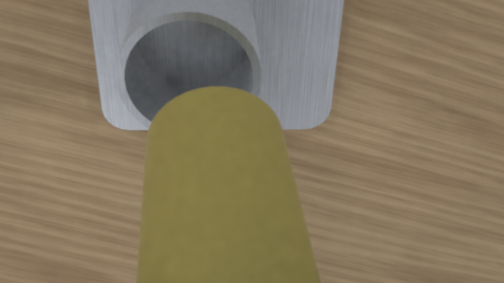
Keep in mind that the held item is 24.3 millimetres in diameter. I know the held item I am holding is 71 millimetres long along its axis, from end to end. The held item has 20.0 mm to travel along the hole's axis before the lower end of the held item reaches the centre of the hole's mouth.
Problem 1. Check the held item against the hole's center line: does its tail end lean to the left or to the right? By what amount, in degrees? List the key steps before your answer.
Leading end at (214, 142)
20 mm back along its center line: (222, 223)
If it were straight, that would be at (214, 220)
The difference has a component of 7.6 px to the right
At about 6.69 px/mm, that's 7.6 / 6.69 = 1.1 mm
Its tail end leans asin(1.1 / 20) = 3° that way, so its leading end points to the left
So: Right, 3 degrees
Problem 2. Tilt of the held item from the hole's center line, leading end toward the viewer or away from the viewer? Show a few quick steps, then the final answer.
If it were straight, the held item would be seen about 35° from end-on
It's seen about 38° from end-on
Its tail end leans 38 - 35 = 3° away from the viewer, so its leading end points toward the viewer
So: Toward
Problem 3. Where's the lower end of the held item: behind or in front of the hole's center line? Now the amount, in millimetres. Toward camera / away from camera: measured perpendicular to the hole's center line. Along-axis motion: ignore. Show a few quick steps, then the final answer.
Leading end at (214, 142), hole at (188, 80)
Gap along the axis ≈ 20.0 mm
Pushed straight in, it lands at (215, 86)
Its miss has a component of 5.6 px away from the viewer
Scale that way ≈ 4.25 px/mm
Offset = 5.6 / 4.25 = 1.3 mm
So: Behind, 1.3 mm
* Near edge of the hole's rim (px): (190, 20)
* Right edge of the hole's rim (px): (252, 82)
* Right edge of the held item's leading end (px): (279, 143)
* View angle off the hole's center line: 29 degrees
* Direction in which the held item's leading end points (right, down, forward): [-0.05, -0.57, 0.82]
